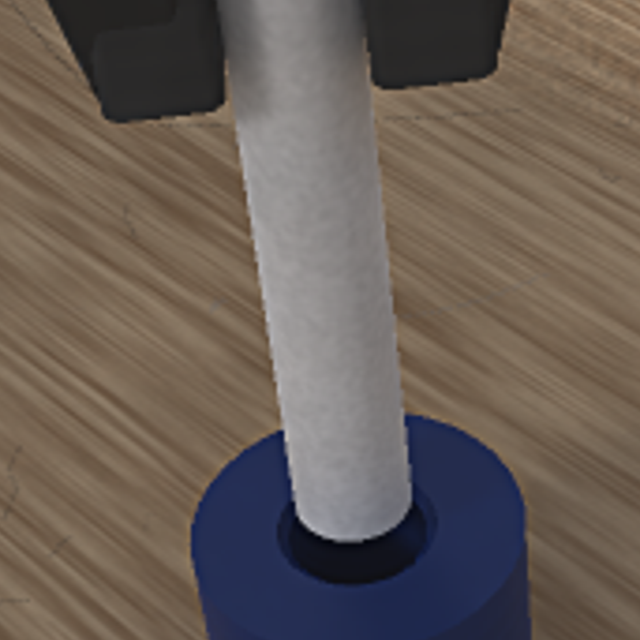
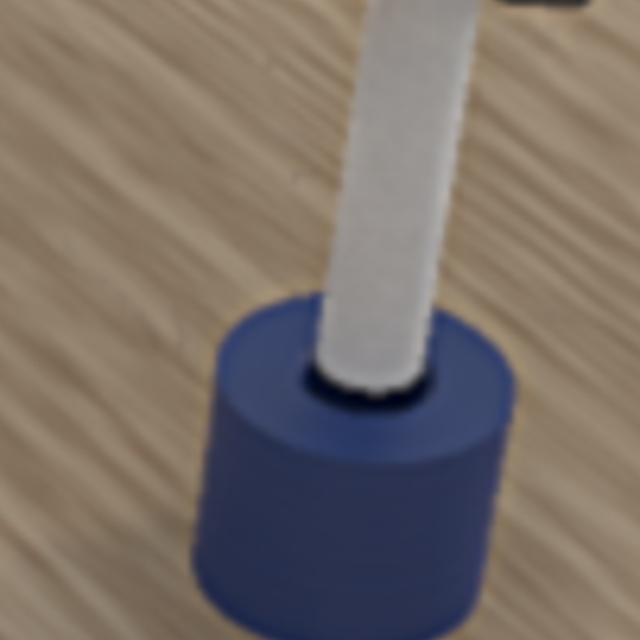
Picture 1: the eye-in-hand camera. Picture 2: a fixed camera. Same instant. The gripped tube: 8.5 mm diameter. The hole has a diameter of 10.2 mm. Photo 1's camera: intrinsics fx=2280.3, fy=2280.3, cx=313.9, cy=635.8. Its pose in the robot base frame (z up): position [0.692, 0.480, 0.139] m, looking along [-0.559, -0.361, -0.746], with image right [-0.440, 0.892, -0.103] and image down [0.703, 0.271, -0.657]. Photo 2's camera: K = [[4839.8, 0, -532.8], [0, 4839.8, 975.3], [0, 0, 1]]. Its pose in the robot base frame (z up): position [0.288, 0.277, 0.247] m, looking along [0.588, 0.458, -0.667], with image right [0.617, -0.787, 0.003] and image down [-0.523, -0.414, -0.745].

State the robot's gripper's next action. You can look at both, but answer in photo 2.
Move the gripped tube 0.8 mm away from the camera. Then slide it straight in.
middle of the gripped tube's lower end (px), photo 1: (353,498)
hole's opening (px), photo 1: (356,526)
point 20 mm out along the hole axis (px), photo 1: (330,316)
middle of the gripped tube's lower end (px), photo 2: (369,359)
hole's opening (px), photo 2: (365,374)
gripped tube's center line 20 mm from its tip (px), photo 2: (401,147)
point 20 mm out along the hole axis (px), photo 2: (397,165)
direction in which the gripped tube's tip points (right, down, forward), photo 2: [0.00, 0.75, 0.66]
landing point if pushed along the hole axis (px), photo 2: (365,380)
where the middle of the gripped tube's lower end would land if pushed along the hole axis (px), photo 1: (356,518)
